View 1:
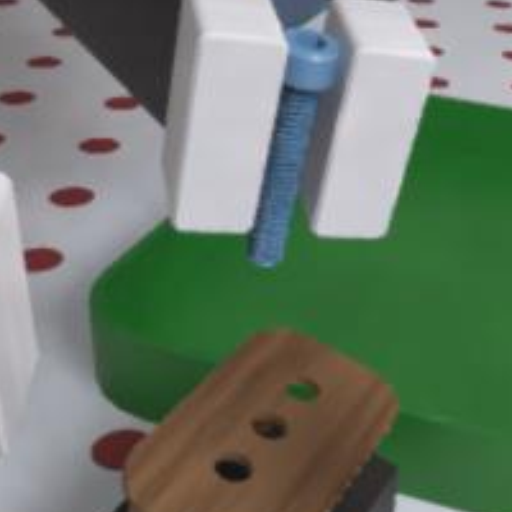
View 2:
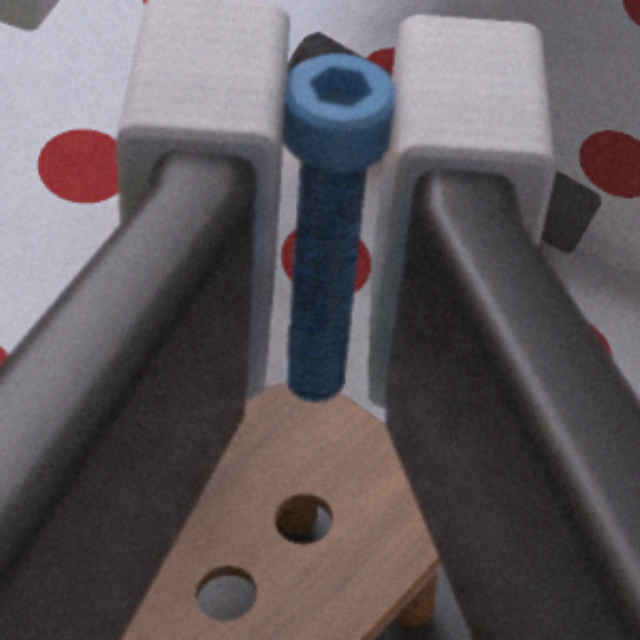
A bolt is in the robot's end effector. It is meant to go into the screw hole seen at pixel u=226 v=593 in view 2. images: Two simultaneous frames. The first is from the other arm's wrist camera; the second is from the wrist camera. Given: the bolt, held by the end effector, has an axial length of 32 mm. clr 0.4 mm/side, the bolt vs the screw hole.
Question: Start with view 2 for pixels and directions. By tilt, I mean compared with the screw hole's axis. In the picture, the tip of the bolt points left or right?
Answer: left

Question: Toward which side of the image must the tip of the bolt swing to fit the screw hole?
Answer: Right

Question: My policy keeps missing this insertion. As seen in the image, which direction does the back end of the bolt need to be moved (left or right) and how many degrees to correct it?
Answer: Left, 3 degrees

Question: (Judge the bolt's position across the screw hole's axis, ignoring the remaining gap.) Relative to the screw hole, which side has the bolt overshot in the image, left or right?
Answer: Right

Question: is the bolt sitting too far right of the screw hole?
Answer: yes

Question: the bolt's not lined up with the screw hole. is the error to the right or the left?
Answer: to the right
